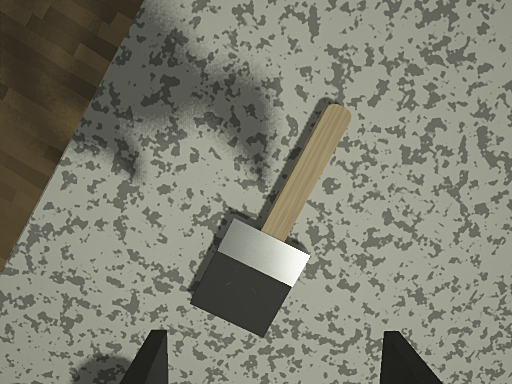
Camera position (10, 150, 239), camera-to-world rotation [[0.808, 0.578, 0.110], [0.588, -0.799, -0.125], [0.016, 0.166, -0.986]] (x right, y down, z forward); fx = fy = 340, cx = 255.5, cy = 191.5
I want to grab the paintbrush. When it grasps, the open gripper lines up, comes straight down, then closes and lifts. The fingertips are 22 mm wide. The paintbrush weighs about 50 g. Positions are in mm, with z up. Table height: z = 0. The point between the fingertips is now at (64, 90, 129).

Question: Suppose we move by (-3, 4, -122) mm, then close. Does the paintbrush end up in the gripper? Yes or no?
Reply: Yes

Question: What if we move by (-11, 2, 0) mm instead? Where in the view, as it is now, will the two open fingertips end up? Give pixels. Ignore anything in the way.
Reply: (146, 337) and (362, 338)

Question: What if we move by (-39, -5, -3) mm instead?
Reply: (71, 305) and (286, 307)
